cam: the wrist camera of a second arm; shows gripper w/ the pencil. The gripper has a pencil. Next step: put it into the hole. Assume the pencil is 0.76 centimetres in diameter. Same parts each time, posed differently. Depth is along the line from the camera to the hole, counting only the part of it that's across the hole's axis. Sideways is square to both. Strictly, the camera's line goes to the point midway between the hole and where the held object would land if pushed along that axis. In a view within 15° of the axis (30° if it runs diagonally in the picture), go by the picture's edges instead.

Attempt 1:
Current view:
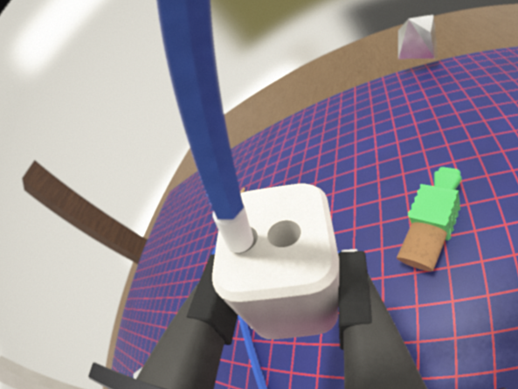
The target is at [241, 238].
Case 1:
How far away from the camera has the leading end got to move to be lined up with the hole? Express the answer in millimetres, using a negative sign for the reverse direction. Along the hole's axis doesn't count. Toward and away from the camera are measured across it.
1.8
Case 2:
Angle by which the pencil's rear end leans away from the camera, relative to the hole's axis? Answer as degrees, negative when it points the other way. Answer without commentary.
-6.6
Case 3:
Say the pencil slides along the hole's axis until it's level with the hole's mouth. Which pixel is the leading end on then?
[241, 244]

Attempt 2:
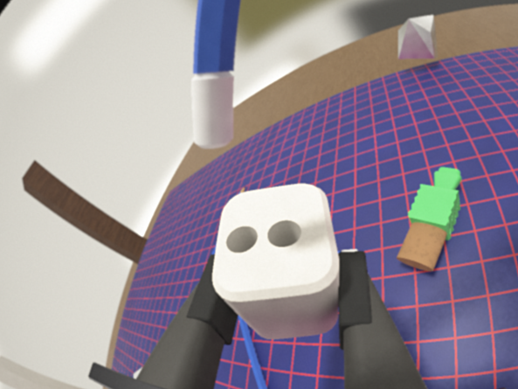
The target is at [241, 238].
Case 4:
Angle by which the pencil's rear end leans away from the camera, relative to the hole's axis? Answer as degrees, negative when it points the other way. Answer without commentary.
7.7
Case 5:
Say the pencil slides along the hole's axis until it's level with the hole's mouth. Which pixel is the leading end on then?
[250, 237]

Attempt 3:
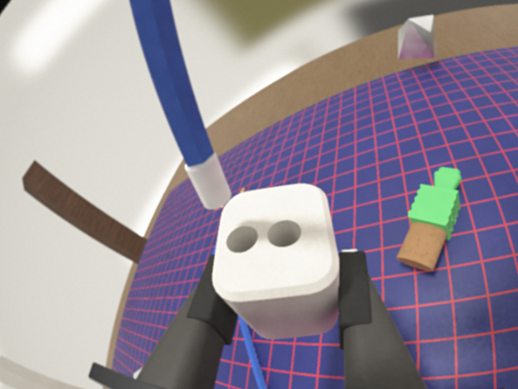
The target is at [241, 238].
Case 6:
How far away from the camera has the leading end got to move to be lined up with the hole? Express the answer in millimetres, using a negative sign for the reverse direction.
-5.0
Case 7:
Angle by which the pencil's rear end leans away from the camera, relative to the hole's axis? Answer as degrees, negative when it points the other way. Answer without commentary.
0.0
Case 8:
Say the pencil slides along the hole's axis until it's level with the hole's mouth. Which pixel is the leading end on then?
[232, 229]

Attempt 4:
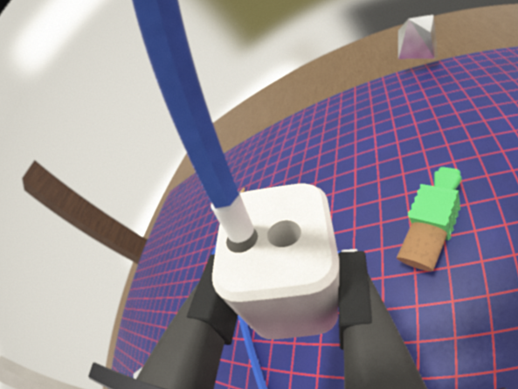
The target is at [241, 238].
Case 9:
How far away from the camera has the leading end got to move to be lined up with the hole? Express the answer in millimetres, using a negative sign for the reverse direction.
-1.1
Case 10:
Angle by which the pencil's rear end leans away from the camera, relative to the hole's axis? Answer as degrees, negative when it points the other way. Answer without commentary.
-1.1
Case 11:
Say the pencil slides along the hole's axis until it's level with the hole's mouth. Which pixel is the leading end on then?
[242, 235]

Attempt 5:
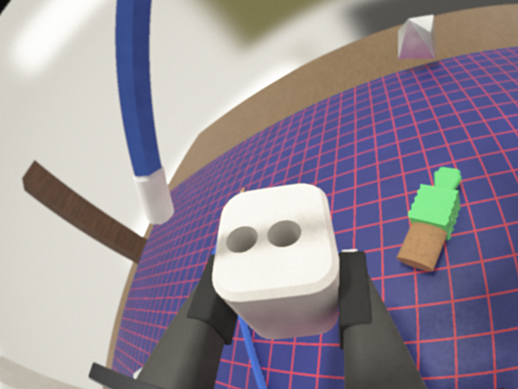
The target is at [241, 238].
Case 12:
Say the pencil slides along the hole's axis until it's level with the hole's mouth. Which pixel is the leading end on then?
[184, 248]

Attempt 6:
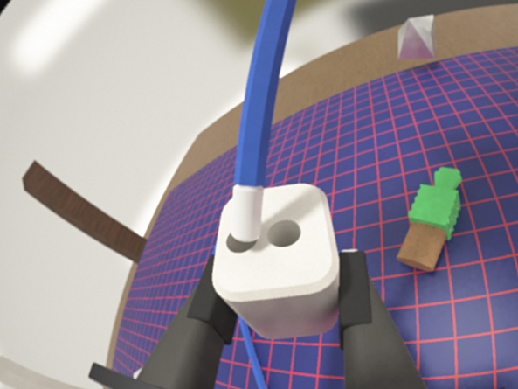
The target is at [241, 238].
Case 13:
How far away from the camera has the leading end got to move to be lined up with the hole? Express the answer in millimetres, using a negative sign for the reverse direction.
2.6
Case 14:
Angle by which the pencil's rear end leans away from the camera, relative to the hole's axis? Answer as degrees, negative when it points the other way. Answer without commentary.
24.4
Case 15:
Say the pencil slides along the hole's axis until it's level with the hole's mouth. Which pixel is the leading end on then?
[248, 243]

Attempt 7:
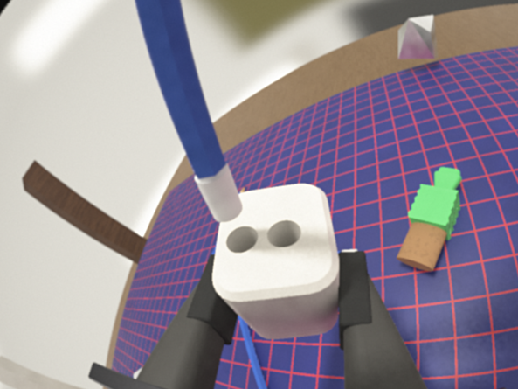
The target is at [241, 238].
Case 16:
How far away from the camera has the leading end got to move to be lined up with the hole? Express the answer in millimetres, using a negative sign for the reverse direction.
0.0
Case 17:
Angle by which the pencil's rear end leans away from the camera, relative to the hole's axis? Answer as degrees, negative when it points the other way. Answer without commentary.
0.0
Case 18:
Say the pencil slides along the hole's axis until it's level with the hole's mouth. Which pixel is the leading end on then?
[241, 238]

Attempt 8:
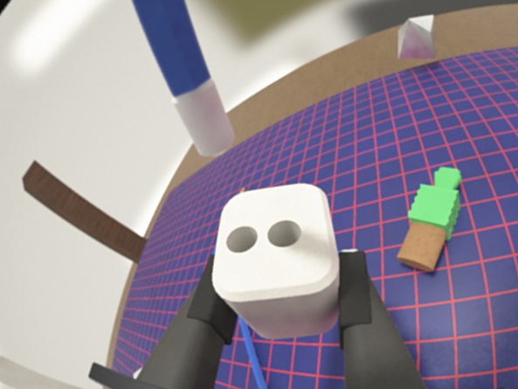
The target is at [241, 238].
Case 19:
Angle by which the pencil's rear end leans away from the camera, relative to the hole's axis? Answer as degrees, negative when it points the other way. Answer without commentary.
-4.9
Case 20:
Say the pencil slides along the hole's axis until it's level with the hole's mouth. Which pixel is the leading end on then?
[253, 237]
